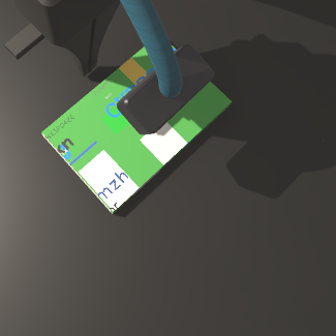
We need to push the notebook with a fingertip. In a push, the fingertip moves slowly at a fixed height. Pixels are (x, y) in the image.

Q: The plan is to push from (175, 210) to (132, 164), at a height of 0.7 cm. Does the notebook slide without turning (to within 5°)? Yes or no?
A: No
